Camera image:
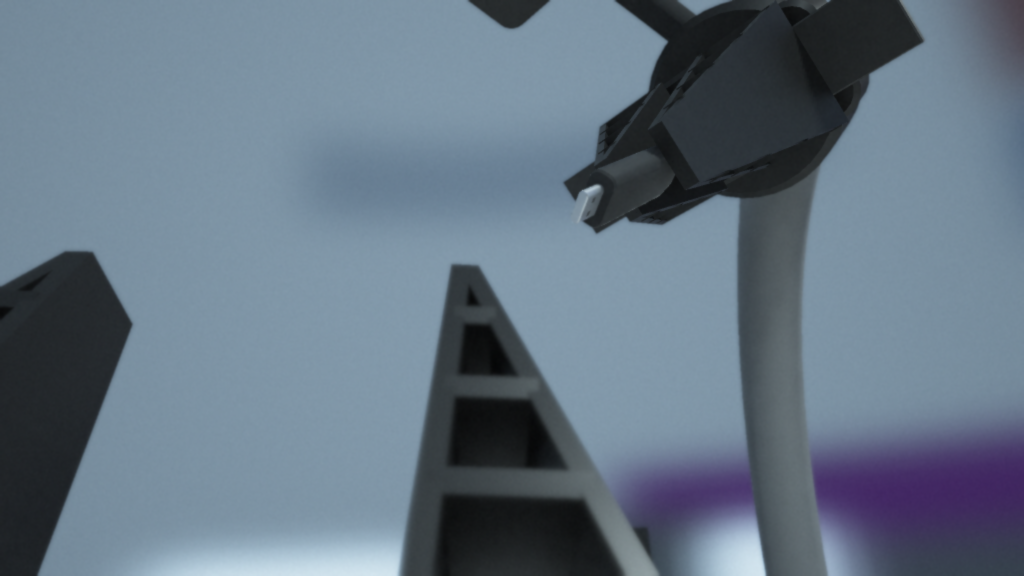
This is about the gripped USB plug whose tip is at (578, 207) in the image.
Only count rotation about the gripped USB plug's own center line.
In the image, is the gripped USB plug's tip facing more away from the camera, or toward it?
toward
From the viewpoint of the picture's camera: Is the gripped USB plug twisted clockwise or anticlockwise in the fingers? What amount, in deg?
32 deg anticlockwise
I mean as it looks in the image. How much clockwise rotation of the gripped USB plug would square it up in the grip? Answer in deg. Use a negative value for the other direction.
+32
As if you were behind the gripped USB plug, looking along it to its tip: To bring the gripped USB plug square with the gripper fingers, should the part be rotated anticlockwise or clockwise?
anticlockwise
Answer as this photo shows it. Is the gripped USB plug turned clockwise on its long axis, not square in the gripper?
no
